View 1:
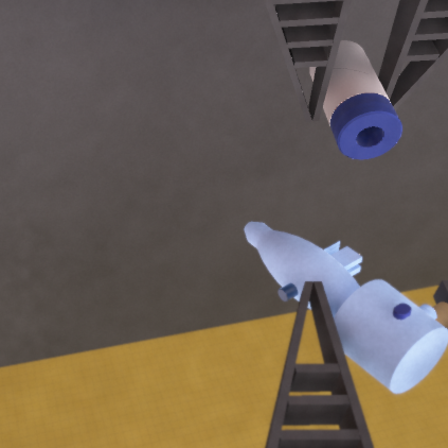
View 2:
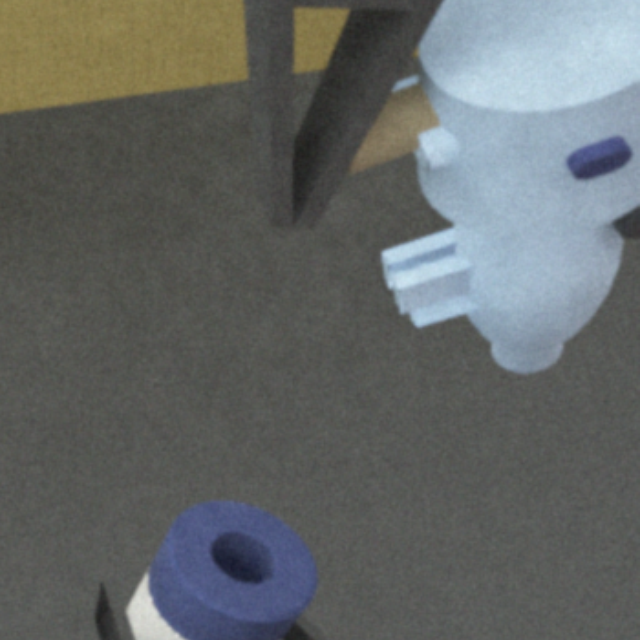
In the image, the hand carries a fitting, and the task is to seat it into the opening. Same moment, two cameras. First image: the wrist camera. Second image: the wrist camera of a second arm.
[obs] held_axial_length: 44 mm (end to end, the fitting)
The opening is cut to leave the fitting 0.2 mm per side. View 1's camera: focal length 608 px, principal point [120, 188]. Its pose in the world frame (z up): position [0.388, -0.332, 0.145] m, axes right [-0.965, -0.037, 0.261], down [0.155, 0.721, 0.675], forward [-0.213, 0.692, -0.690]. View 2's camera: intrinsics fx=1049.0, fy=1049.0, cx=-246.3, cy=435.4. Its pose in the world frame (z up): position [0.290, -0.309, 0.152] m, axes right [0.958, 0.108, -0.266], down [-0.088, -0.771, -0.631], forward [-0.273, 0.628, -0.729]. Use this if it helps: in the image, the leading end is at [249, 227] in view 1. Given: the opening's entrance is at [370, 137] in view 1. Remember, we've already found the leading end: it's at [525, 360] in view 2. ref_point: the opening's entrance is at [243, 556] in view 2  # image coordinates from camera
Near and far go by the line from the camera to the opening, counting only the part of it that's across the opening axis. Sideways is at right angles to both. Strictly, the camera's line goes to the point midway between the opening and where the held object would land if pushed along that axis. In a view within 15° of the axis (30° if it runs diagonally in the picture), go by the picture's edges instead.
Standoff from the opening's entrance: 12 mm
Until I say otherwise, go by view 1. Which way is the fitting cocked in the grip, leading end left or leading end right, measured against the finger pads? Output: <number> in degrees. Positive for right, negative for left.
-30.3
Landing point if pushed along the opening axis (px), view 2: [460, 439]
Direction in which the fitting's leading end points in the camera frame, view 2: [0.51, 0.43, 0.74]
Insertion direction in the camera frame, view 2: [0.00, 0.64, 0.77]
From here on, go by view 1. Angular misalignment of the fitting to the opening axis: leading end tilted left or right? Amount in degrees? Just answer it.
Left, 32.1°
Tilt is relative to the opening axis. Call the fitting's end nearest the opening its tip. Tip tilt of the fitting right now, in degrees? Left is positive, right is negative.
+32.1°
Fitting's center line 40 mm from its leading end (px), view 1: [399, 344]
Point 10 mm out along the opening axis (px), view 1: [384, 168]
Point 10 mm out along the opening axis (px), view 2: [284, 493]
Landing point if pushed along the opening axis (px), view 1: [242, 189]
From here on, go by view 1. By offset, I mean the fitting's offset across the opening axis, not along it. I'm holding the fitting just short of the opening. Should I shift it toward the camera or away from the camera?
I should shift it toward the camera.
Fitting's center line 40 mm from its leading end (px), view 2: [547, 67]
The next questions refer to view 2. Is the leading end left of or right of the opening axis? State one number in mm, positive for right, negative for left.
9
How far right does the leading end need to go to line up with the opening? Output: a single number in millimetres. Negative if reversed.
-9
